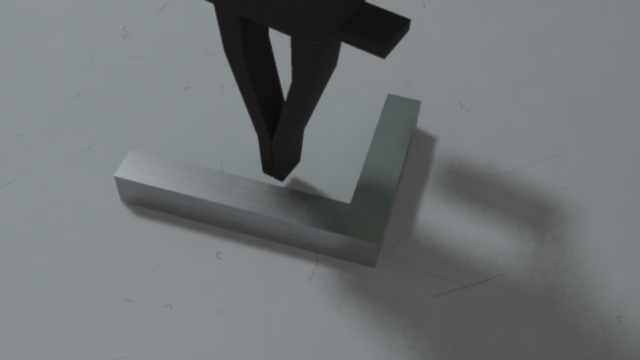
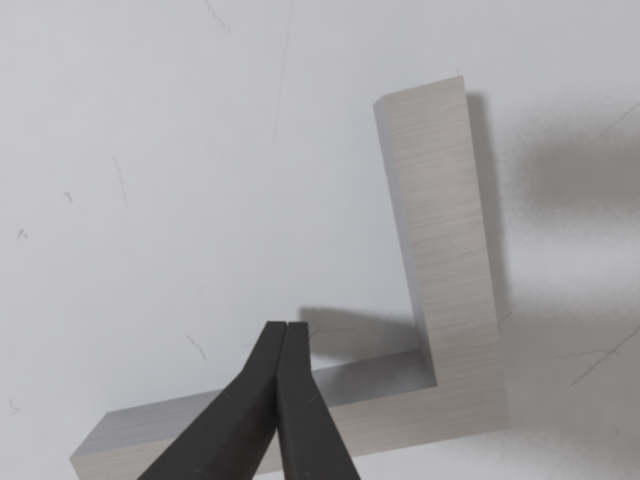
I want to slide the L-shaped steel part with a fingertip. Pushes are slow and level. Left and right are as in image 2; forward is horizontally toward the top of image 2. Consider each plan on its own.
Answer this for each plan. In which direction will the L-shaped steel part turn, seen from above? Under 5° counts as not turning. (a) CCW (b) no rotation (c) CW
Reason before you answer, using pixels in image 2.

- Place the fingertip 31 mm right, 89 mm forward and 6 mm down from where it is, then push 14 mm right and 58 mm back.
Center of mass: (339, 357)
Path: (407, 13) to (444, 240)
Looking along the push, its line passes 38 mm left of the center of mass.
Pushing on the left turns it clockwise.
Answer: c

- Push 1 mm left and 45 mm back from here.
Center of mass: (339, 357)
Path: (287, 347) to (287, 473)
Looking along the push, its line passes 16 mm right of the center of mass.
Pushing on the right turns it counterclockwise.
Answer: a

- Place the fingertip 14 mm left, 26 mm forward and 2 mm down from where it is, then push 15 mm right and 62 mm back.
Center of mass: (339, 357)
Path: (237, 261) to (294, 444)
Looking along the push, its line passes 21 mm right of the center of mass.
Pushing on the right turns it counterclockwise.
Answer: a

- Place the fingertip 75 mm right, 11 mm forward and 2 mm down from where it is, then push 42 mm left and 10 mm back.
Center of mass: (339, 357)
Path: (544, 312) to (397, 343)
Looking along the push, its line passes 1 mm right of the center of mass.
That leaves almost no lever to turn it.
Answer: b

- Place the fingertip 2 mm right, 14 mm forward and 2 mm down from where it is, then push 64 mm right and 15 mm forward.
Center of mass: (339, 357)
Path: (295, 301) to (524, 251)
Looking along the push, its line passes 21 mm left of the center of mass.
Pushing on the left turns it clockwise.
Answer: c
